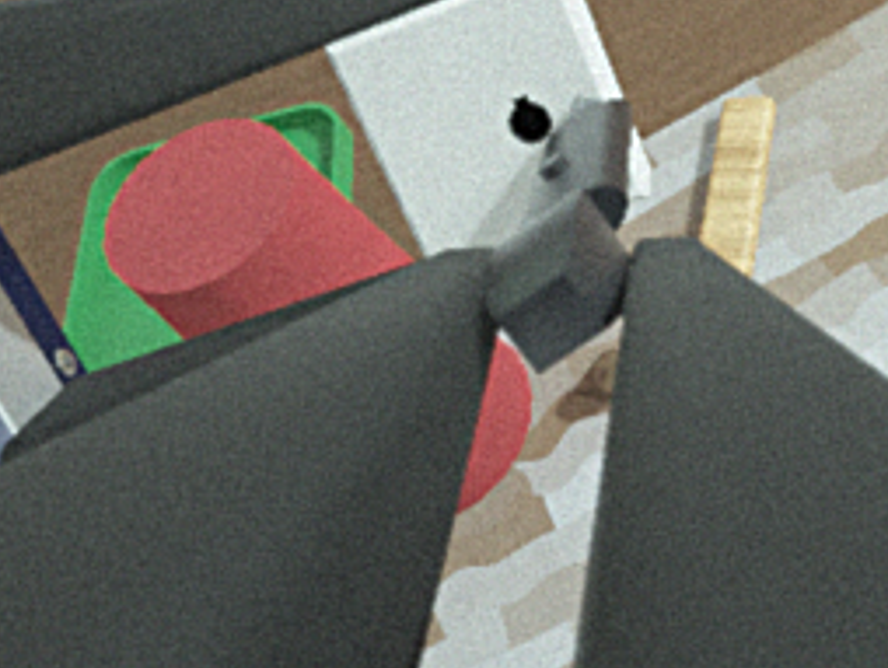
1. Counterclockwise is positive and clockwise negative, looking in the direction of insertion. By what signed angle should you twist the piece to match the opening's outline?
-14°

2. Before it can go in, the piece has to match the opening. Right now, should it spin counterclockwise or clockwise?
clockwise

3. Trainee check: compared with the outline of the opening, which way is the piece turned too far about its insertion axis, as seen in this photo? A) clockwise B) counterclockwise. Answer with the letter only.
B

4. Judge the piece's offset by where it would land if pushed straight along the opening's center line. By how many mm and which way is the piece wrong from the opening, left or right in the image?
8.9 mm right

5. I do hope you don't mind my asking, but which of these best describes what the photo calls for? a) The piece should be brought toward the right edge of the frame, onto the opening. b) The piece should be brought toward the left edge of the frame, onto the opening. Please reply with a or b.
b

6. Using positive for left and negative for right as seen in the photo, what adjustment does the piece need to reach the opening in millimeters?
+8.9 mm

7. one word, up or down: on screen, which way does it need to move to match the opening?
down
